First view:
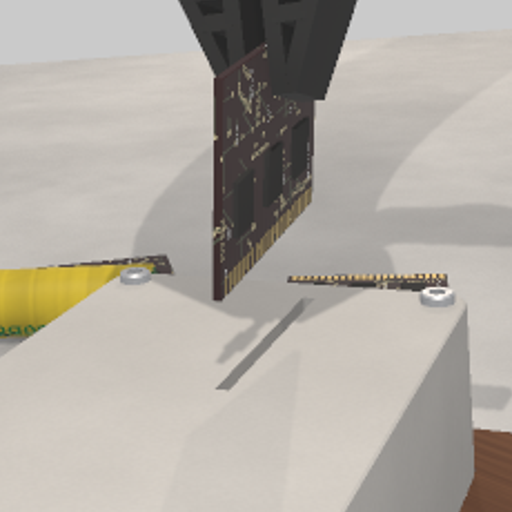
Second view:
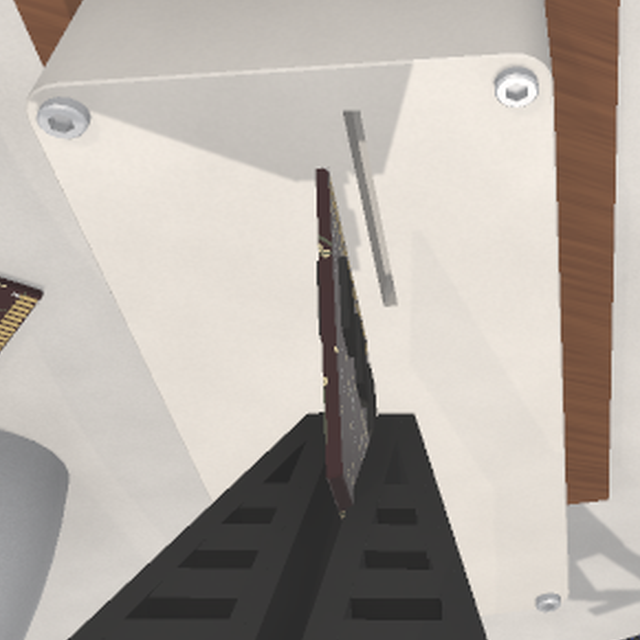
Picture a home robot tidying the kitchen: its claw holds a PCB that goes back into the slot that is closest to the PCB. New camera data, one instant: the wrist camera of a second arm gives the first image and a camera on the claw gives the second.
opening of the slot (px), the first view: (269, 339)
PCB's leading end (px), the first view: (266, 247)
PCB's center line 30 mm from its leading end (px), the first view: (269, 92)
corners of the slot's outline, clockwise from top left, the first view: (303, 297), (315, 298), (228, 390), (214, 388)
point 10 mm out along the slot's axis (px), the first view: (266, 285)
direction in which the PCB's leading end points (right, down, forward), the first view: [0.00, 0.96, 0.27]
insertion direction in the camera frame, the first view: [0.07, 0.99, 0.11]
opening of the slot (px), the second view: (372, 217)
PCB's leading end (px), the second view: (344, 264)
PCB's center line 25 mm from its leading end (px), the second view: (353, 432)
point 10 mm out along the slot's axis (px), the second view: (367, 266)
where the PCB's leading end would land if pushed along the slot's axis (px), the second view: (354, 189)
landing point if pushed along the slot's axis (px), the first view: (271, 326)
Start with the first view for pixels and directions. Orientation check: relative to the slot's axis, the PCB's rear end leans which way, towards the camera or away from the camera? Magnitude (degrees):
towards, 9.5°
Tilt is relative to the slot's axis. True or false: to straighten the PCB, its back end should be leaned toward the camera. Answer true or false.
false
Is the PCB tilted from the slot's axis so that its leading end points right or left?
left
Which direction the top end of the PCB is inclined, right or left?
It is inclined to the right.
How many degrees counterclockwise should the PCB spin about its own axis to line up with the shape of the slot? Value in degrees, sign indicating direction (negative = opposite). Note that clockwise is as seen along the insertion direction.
1.9
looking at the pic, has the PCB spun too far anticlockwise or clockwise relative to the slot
clockwise
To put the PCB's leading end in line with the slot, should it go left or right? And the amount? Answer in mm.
left, 0.5 mm
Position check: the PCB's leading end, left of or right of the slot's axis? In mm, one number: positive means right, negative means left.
0.5
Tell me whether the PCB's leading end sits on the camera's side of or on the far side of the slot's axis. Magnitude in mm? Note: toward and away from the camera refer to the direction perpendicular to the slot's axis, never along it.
far side, 6.9 mm
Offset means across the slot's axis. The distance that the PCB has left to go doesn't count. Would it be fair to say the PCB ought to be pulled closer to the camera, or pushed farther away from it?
pulled
